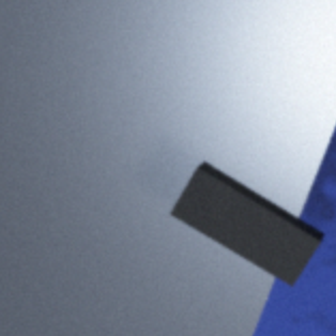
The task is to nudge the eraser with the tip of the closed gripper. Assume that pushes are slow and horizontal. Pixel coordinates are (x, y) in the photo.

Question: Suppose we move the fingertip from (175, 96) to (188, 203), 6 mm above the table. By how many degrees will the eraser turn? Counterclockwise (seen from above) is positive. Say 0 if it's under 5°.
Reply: 19
